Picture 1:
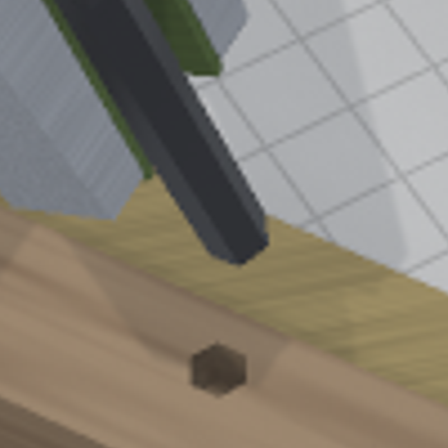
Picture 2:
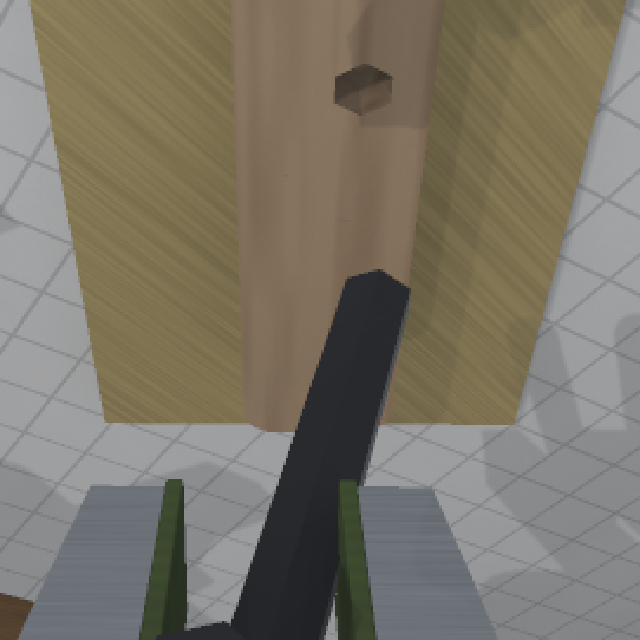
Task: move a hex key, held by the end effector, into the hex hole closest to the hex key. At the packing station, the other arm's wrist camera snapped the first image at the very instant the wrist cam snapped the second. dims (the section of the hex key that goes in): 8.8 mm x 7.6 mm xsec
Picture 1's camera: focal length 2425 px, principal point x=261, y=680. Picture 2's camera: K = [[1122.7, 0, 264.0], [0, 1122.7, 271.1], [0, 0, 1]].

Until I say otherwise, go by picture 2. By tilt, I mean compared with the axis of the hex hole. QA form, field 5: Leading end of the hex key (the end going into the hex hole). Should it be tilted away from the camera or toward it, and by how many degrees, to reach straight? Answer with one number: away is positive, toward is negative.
-10.0°
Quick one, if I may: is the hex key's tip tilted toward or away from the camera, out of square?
Away
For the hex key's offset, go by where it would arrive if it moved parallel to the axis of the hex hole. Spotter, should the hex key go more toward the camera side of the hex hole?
Yes
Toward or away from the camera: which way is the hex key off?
Away from the camera
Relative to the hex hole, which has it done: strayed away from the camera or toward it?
away
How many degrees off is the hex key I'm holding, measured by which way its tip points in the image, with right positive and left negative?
13.4°
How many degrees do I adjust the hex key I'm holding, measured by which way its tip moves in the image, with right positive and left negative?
-13.4°
